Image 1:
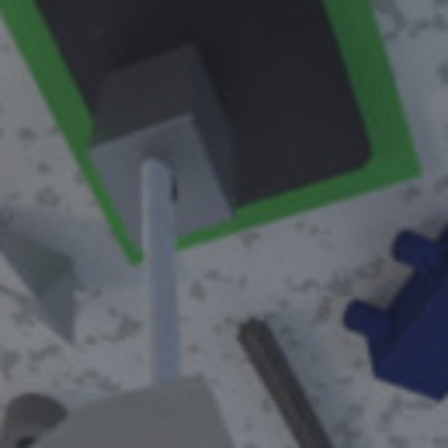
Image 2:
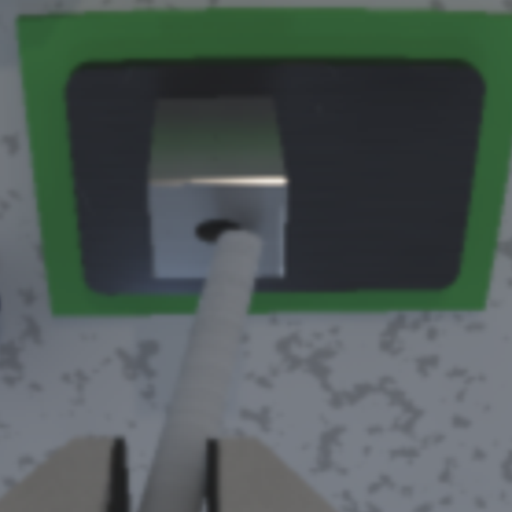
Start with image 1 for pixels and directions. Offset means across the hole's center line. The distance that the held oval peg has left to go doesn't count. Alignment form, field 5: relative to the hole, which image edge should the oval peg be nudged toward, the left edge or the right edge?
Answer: Right edge
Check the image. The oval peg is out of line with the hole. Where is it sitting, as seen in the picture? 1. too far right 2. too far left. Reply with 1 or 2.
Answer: 2
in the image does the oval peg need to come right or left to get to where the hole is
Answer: right
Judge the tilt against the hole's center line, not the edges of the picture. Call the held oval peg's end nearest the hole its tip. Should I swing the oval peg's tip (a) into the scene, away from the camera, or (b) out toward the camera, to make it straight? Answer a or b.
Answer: a
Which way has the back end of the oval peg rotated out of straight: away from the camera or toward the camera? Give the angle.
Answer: Away from the camera, 9°
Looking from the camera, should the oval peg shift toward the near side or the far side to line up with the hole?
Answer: Far side
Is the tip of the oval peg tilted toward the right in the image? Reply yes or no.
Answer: no
